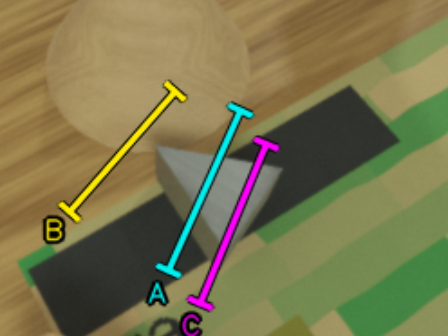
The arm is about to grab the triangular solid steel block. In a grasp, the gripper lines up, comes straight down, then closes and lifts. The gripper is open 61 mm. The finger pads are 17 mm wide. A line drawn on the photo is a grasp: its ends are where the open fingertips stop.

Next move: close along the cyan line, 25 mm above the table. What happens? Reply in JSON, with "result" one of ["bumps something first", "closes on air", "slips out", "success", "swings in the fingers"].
{"result": "success"}
